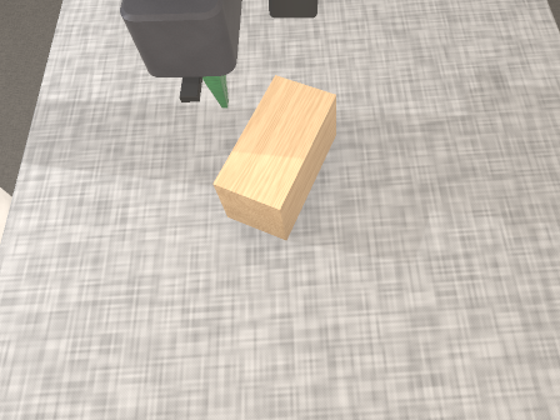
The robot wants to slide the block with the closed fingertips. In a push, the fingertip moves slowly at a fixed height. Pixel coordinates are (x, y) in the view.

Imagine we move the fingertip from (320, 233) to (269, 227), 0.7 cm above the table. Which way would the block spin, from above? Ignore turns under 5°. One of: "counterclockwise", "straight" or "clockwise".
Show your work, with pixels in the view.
In the view, it goes mostly left.
The center of mass is at (280, 156). Projected to the push's height, it's at (283, 170).
The push's line passes below the center of mass.
Pushing left, below the center of mass, turns it clockwise.
Answer: clockwise
